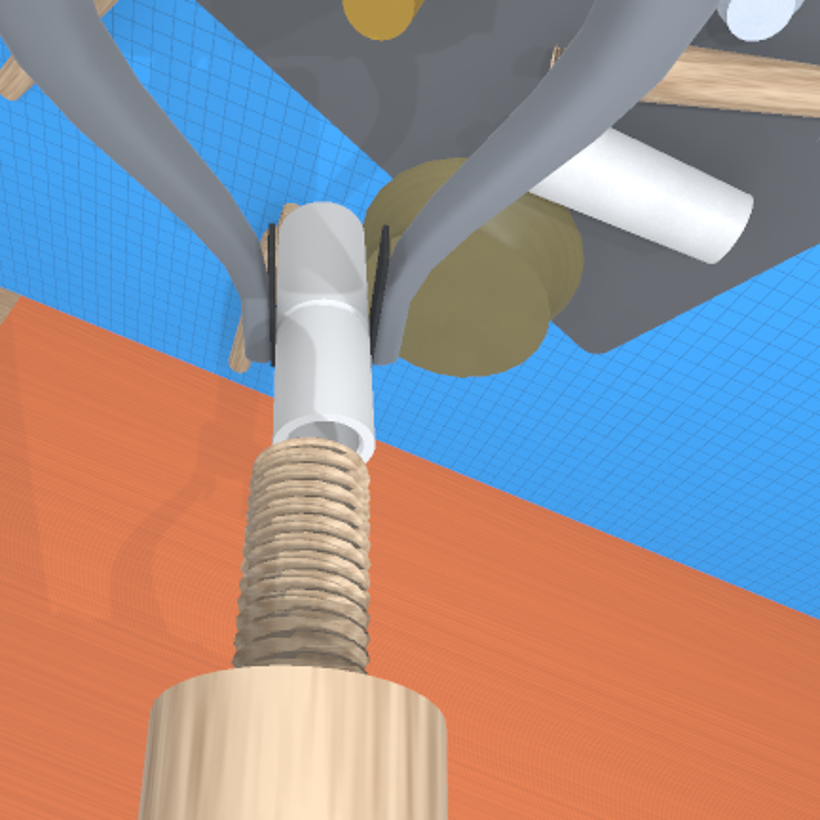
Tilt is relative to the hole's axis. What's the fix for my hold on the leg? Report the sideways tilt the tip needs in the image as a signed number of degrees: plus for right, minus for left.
-2°
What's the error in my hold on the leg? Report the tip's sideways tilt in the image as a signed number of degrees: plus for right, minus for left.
2°
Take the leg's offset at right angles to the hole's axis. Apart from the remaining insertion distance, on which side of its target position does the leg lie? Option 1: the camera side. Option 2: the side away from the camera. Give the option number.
1
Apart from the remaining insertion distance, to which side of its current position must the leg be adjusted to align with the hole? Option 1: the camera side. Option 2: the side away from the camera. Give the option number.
2
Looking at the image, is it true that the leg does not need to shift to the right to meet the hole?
No
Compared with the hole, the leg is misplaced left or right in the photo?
Left
